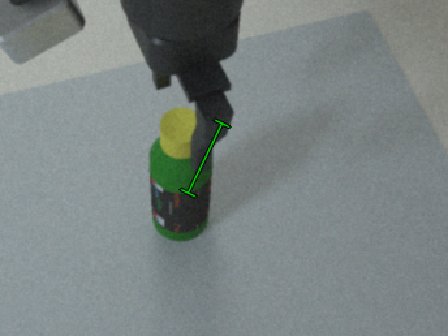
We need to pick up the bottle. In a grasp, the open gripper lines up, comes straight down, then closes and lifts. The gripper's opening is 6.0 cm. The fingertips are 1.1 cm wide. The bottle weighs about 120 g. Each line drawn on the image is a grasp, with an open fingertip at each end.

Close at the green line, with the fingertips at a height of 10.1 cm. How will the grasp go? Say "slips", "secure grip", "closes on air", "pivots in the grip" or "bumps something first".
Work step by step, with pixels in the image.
Open fingertips: [188, 192] and [222, 123]
Way in: clear.
The fingers overlap it by 2.6 cm from their tips.
They meet a corner or a slope.
That's too steep for friction to hold.
Answer: slips
